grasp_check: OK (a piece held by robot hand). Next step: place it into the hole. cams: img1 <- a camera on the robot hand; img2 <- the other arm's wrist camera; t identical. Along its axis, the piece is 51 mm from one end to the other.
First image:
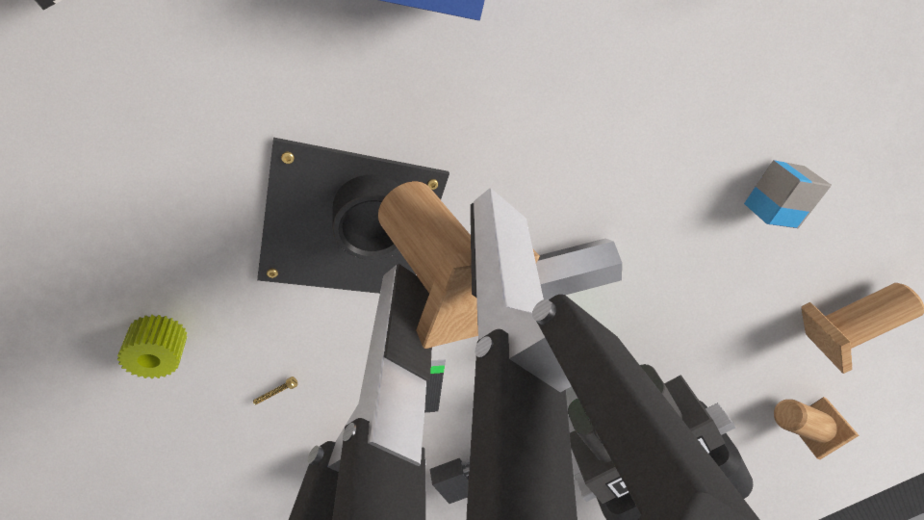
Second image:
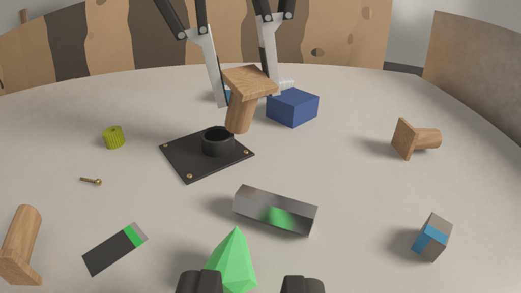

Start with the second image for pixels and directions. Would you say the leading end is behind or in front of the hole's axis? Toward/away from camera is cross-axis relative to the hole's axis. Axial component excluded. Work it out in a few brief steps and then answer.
The second image: leading end at [236, 126], hole at [217, 133]
The first image: leading end at [404, 204], hole at [373, 229]
Let g be the gap along the axis, d the offset away from the second image's camera, and s the offset to the right in the second image
s ≈ 17.1 mm
In the second image it looks 4.5 mm out along the axis: 0.87 g + 0.5 d - 0.02 s = 4.5
In the first image it looks -7.7 mm out along the axis: 0.58 g - 0.6 d - 0.55 s = -7.7
Solving: g = 4.6 mm, d = 1.6 mm
Answer: Behind
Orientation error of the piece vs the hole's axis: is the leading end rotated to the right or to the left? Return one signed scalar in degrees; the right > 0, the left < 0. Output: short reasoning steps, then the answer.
Leading end at [236, 126]
50 mm back along its center line: [248, 79]
If it were straight, that would be at [235, 69]
The difference has a component of 12.1 px to the right
At about 1.34 px/mm, that's 12.1 / 1.34 = 9.0 mm
Its rear end leans asin(9.0 / 50) = 10° that way, so its leading end points to the left
Answer: -10
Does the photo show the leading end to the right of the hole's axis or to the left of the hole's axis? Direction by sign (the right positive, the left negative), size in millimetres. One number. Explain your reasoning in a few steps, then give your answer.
Leading end at [236, 126], hole at [217, 133]
Gap along the axis ≈ 4.7 mm
Pushed straight in, it lands at [236, 131]
Its miss has a component of 19.8 px to the right
Scale that way ≈ 1.16 px/mm
Offset = 19.8 / 1.16 = 17.1 mm
Answer: +17.1
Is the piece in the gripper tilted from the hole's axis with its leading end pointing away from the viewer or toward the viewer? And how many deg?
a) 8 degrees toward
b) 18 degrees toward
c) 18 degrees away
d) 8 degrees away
c
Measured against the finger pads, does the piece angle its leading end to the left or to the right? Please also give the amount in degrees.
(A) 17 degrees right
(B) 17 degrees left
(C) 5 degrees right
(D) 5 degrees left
B
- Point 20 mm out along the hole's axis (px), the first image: [377, 263]
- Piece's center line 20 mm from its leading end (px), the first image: [430, 238]
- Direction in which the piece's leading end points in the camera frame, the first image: [-0.51, -0.63, 0.59]
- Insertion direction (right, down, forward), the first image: [-0.19, -0.62, 0.76]
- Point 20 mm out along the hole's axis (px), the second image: [215, 112]
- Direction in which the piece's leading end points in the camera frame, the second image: [-0.24, 0.62, 0.74]
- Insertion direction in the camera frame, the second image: [-0.02, 0.84, 0.55]
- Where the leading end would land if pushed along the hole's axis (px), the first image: [402, 197]
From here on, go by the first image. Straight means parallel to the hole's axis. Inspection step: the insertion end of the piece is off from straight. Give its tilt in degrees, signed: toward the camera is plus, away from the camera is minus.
8°
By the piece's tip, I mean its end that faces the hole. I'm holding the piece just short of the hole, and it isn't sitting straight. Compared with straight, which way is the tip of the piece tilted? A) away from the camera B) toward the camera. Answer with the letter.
B
